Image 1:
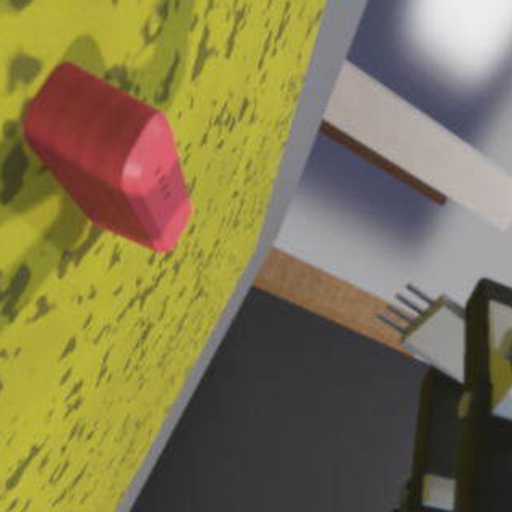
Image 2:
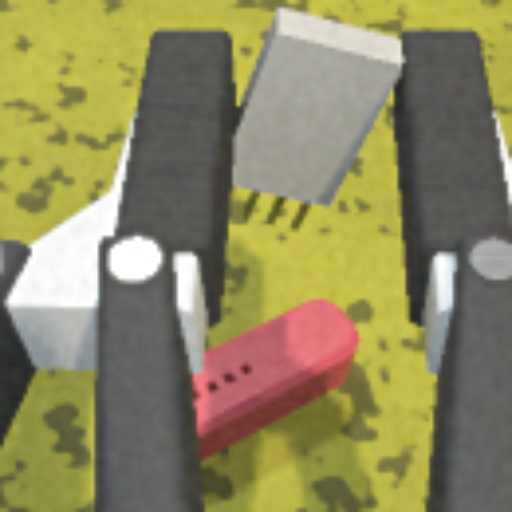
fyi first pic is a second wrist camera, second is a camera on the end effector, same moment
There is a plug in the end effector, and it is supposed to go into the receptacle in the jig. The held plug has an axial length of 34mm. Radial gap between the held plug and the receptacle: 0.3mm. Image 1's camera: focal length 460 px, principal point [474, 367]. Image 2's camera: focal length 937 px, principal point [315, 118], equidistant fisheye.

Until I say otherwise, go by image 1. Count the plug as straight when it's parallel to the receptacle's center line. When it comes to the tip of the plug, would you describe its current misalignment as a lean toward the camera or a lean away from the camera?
Toward
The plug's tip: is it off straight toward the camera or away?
Toward, by 6°.
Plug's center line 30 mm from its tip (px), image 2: [331, 58]
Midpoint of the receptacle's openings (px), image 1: [163, 184]
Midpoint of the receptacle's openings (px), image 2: [220, 382]
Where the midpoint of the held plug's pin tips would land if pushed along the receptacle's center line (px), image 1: [165, 188]
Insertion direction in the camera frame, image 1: [-0.83, -0.38, -0.40]
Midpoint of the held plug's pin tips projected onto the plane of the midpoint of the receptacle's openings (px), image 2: [229, 377]
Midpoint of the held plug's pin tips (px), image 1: [391, 299]
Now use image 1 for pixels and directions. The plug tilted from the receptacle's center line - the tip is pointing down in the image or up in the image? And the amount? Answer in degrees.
Up, 8 deg
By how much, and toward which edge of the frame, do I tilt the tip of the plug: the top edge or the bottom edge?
8° toward the bottom edge
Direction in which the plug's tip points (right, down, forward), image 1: [-0.72, -0.47, -0.50]
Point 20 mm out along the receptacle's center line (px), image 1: [280, 242]
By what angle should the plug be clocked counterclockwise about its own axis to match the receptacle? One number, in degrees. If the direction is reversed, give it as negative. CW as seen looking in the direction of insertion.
+36
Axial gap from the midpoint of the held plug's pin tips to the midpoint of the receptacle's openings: 43.8 mm
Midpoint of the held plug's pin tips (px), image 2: [257, 219]
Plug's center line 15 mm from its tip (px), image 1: [445, 335]
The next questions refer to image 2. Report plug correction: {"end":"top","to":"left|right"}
{"end":"top","to":"left"}
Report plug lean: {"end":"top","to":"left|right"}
{"end":"top","to":"right"}
